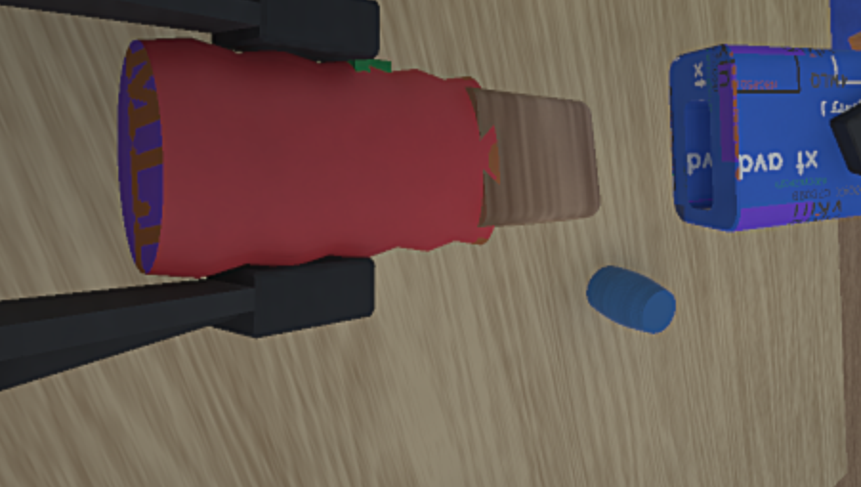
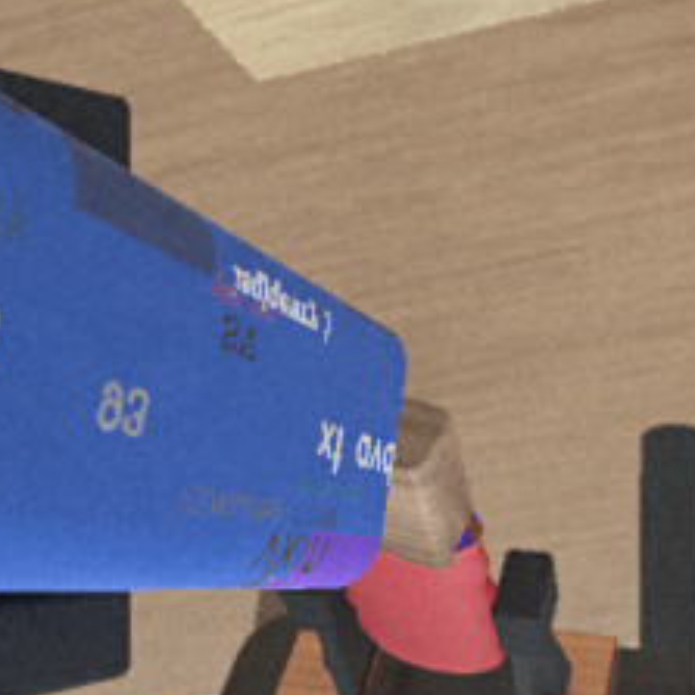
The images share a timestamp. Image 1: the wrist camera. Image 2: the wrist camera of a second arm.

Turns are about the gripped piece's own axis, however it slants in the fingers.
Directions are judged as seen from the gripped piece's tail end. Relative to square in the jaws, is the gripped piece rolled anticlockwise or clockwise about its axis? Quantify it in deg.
9 deg anticlockwise
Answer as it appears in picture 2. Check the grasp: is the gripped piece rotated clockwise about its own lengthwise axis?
yes
